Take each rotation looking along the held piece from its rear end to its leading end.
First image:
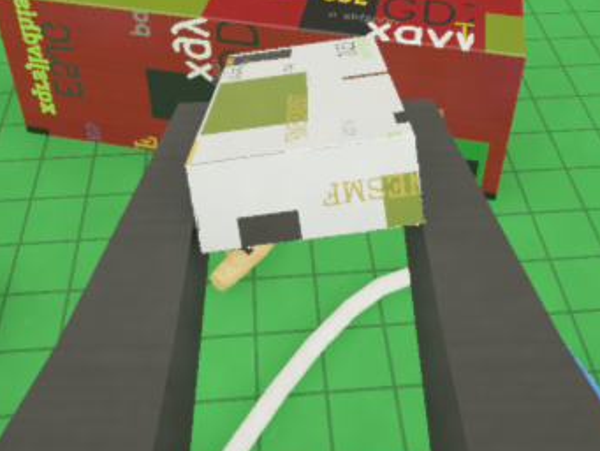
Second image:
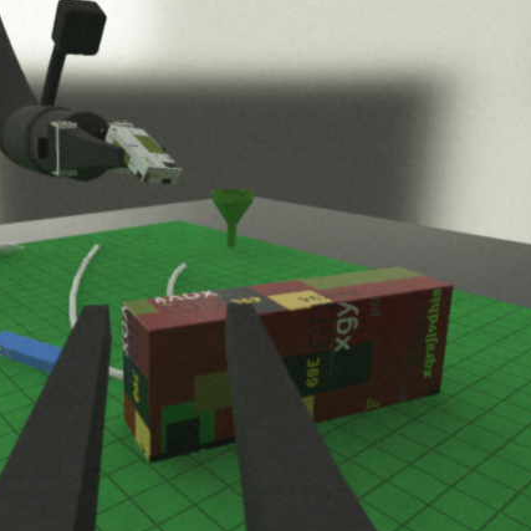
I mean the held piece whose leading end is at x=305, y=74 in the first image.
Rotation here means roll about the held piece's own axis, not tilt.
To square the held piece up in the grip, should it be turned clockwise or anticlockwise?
clockwise
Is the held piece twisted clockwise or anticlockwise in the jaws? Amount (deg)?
anticlockwise, 7°
